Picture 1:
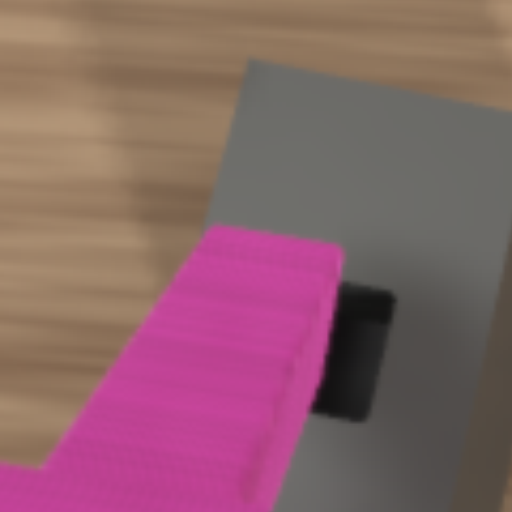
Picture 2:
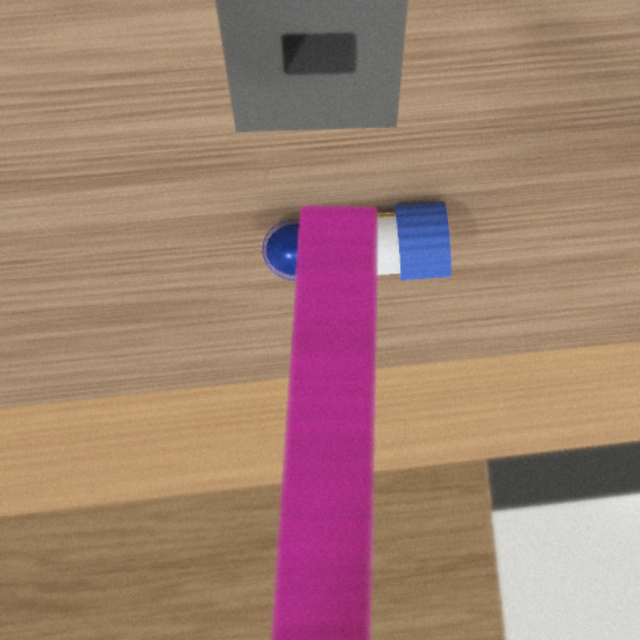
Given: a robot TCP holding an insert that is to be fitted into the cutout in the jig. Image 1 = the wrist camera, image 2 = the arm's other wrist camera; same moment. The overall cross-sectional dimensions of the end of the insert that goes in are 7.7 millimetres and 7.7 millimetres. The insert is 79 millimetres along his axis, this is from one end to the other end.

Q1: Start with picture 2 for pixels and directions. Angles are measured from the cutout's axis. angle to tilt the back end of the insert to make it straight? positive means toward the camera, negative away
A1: -17°
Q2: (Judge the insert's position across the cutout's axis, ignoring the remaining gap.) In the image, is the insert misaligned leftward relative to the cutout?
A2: No
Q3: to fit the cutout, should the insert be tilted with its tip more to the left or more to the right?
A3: left
